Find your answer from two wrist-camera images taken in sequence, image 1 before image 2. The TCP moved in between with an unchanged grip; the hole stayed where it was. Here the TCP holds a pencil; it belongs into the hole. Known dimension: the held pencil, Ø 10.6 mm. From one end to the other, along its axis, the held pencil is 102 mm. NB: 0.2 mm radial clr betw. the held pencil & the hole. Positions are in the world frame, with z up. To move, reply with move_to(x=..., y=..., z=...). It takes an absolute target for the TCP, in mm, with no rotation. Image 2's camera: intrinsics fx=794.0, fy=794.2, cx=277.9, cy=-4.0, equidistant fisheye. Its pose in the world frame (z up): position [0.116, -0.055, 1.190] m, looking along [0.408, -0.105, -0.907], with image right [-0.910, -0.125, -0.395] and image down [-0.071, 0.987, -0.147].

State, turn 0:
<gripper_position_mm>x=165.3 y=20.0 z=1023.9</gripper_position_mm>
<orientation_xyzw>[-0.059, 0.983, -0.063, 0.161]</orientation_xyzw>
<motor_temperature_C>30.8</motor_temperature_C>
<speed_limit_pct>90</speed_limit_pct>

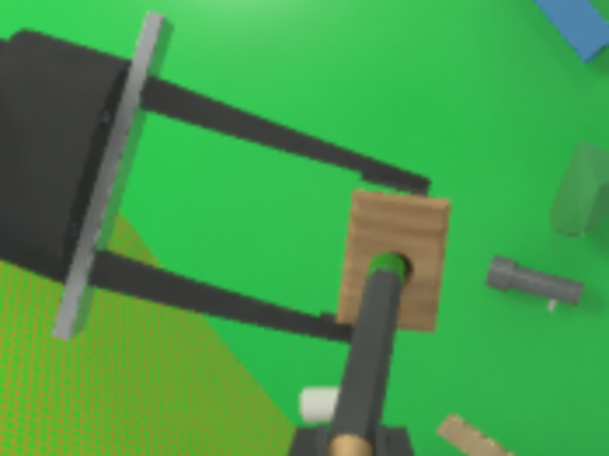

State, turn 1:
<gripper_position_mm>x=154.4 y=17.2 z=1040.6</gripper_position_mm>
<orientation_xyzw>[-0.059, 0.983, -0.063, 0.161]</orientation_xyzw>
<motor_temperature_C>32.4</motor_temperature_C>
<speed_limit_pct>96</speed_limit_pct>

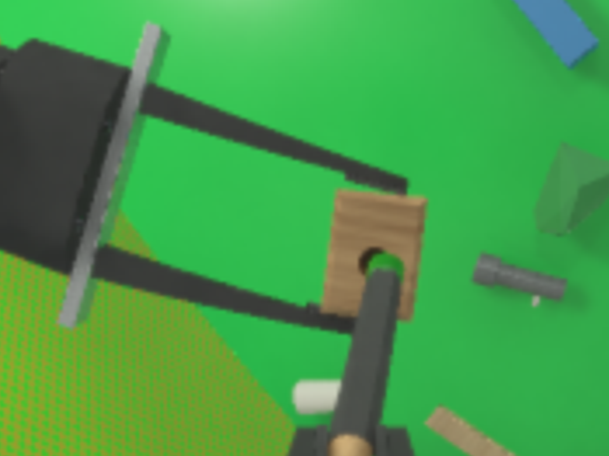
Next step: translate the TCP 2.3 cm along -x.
move_to(x=131.4, y=17.2, z=1040.6)
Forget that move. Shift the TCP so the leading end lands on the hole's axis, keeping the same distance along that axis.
move_to(x=158.0, y=18.9, z=1041.7)
